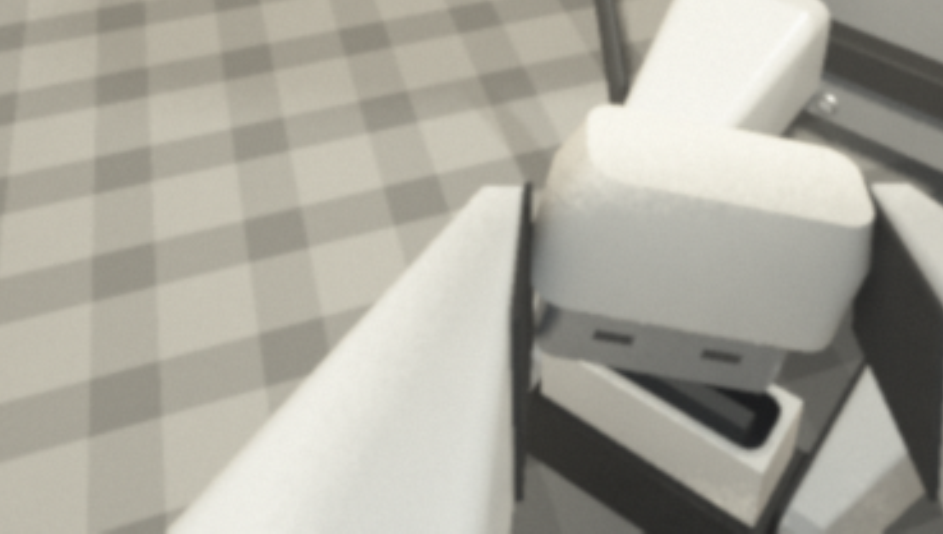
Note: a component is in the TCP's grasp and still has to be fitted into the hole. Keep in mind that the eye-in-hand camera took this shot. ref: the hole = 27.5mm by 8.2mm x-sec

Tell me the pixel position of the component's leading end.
[652, 346]
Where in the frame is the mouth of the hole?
[668, 369]
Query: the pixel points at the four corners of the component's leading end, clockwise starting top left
[534, 297], [762, 338], [774, 396], [532, 355]
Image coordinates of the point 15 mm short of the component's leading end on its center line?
[693, 249]
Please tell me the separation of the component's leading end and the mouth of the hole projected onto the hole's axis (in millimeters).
11
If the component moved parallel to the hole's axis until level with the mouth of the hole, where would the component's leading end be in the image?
[647, 405]
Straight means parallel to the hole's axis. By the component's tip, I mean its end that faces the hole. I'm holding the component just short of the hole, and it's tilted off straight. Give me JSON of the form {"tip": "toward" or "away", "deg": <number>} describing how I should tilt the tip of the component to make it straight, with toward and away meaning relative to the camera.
{"tip": "away", "deg": 6}
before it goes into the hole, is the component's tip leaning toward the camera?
yes
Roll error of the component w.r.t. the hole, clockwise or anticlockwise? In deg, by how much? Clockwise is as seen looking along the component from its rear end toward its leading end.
34° anticlockwise
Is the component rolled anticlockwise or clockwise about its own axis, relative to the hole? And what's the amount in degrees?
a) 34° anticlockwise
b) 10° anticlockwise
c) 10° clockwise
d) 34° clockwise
a
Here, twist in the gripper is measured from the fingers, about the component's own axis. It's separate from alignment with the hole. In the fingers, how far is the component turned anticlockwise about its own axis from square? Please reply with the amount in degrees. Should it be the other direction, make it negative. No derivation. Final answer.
1
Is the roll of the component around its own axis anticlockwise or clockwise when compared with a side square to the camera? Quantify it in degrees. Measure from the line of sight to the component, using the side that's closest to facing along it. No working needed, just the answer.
22° anticlockwise
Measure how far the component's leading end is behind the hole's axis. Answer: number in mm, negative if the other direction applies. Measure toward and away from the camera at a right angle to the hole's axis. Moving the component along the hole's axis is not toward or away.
-5
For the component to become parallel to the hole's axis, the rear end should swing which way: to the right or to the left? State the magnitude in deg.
13° left
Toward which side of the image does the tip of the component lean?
Left
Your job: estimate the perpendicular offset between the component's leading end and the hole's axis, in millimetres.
5
